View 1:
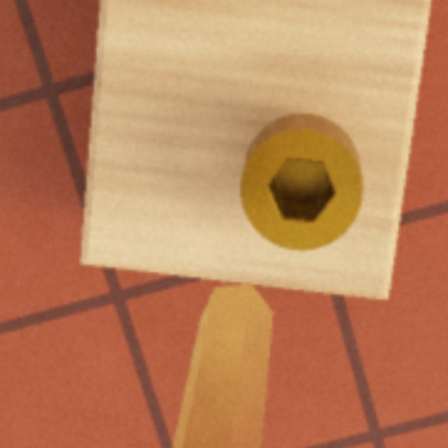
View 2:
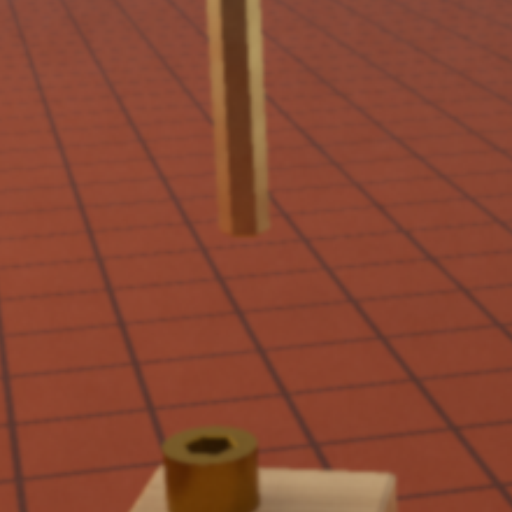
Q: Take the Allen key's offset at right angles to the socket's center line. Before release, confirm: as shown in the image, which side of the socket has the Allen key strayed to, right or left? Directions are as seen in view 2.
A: Right

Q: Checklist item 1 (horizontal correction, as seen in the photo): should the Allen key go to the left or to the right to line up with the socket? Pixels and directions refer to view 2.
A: Left

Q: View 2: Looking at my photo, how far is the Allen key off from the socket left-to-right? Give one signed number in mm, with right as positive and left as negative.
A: +6.7 mm

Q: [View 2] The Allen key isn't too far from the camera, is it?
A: Yes, it is.

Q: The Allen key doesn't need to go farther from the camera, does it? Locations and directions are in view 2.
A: No, it doesn't.
